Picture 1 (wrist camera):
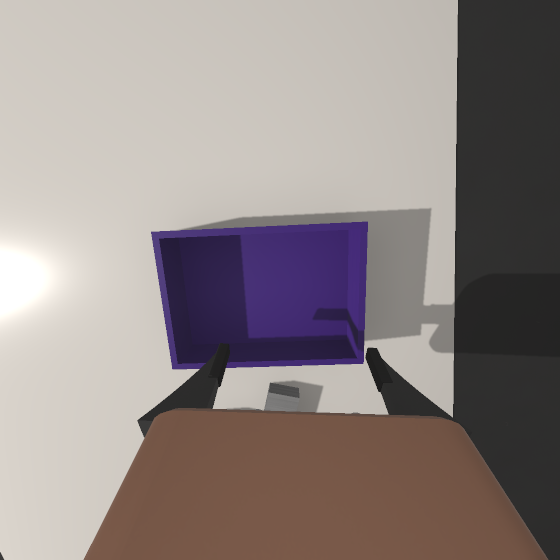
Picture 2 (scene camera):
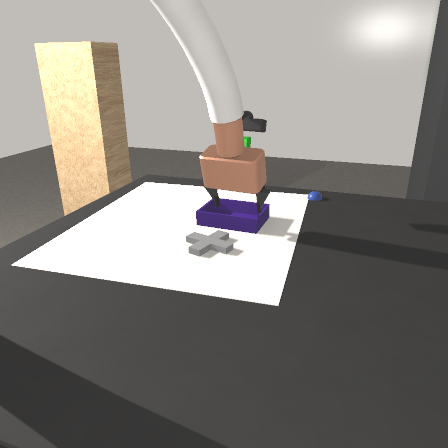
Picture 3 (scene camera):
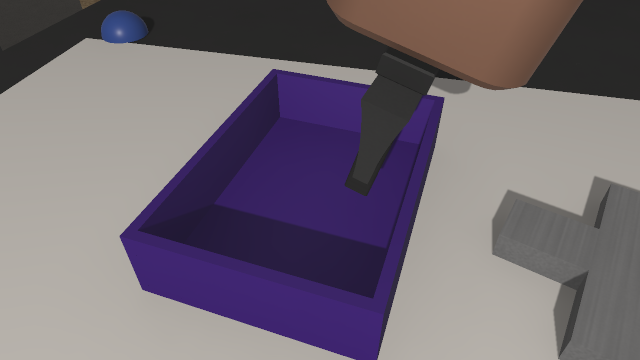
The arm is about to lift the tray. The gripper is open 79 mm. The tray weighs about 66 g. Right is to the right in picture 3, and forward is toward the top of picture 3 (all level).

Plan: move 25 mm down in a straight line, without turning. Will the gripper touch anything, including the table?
Yes.
